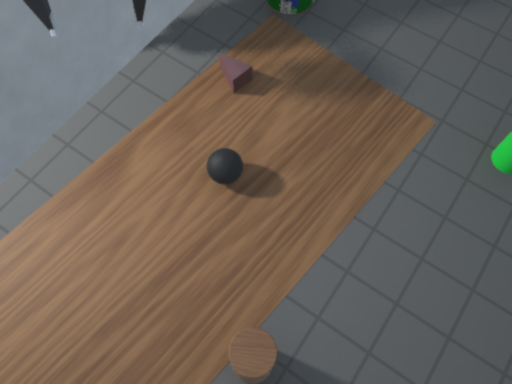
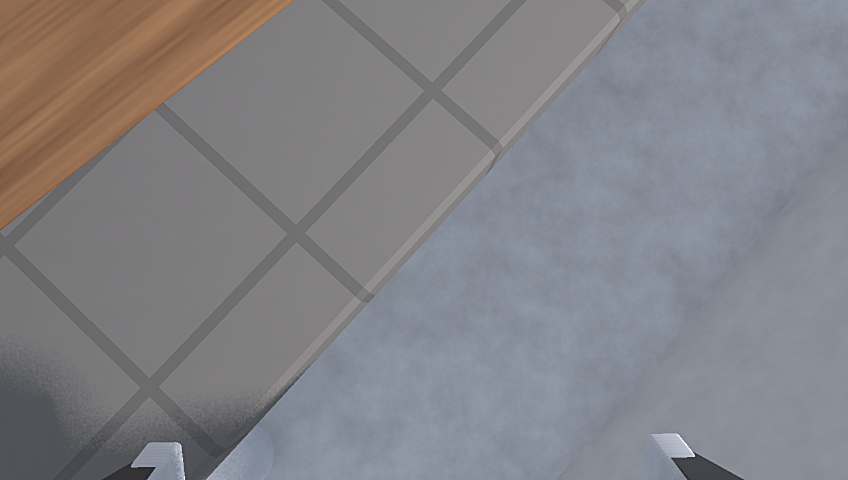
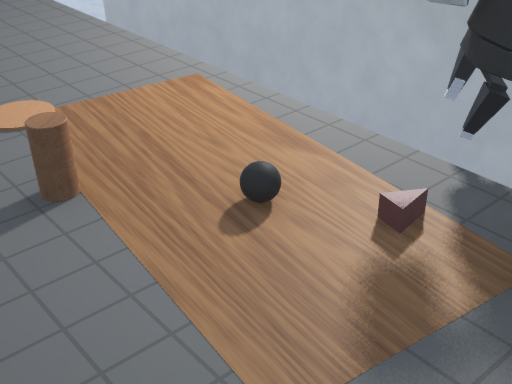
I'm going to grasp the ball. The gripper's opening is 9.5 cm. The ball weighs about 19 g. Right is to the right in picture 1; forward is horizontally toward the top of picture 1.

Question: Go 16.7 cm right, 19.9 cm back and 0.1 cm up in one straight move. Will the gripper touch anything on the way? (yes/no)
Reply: no
